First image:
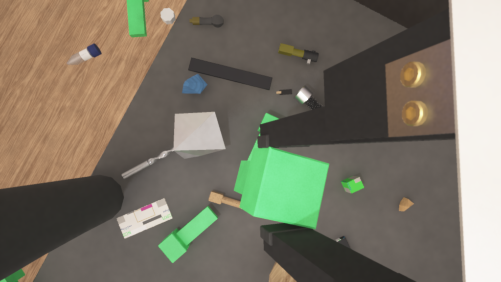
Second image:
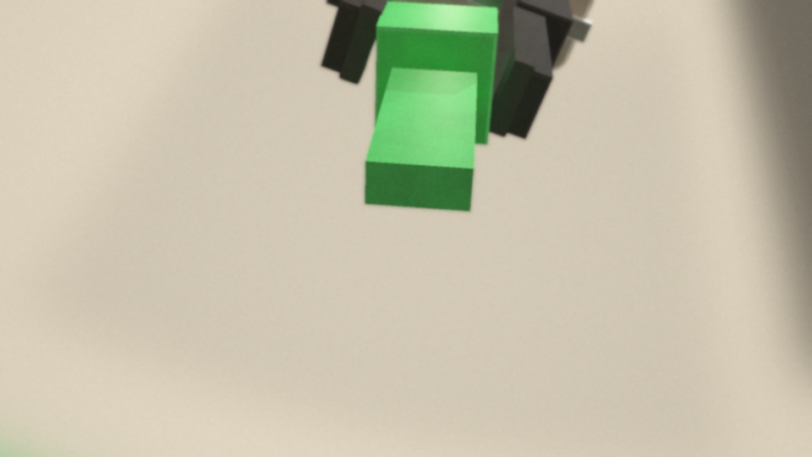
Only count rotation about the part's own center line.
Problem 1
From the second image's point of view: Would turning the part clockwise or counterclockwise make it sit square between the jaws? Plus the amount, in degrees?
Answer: clockwise, 17°
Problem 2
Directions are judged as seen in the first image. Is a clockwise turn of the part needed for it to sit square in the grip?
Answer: no
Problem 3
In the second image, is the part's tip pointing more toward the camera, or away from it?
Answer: toward
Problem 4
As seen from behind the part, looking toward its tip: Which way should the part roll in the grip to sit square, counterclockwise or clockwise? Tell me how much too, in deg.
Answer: counterclockwise, 17°
